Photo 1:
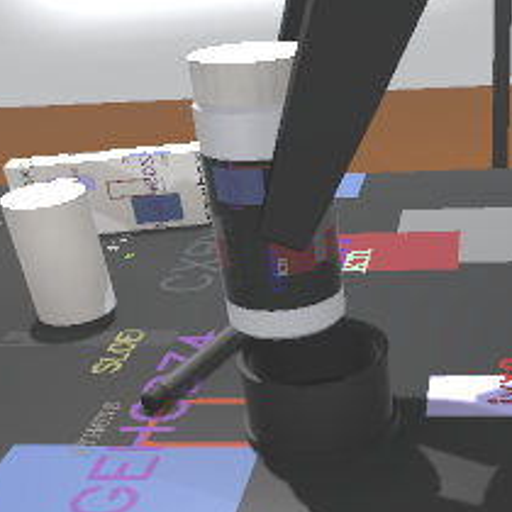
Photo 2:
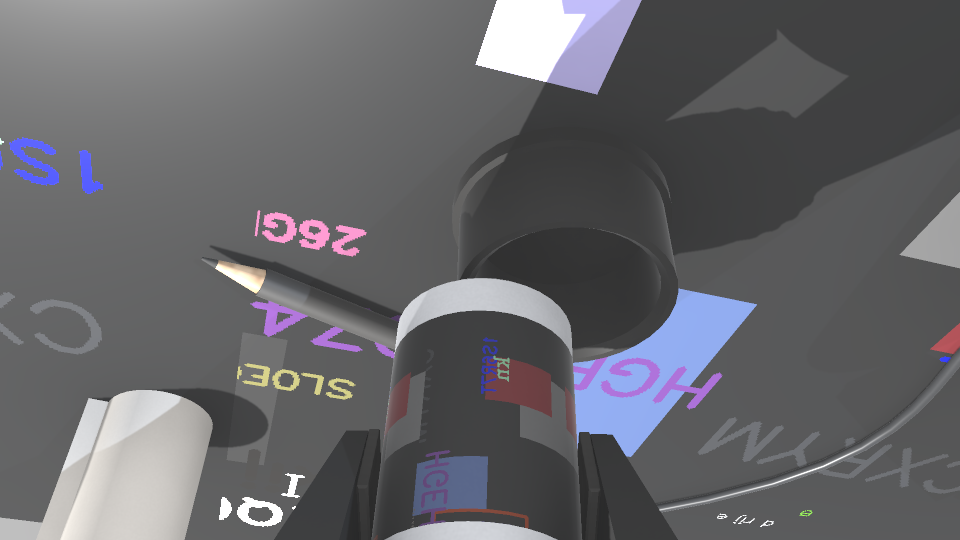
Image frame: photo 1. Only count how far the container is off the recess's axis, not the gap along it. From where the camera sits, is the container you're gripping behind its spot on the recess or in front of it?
Behind
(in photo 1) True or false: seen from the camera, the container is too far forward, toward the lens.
False
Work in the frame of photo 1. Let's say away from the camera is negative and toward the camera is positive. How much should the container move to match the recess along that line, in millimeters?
+20 mm
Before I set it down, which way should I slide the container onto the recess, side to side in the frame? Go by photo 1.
Right
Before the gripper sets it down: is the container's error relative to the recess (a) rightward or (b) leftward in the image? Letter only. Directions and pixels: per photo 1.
b
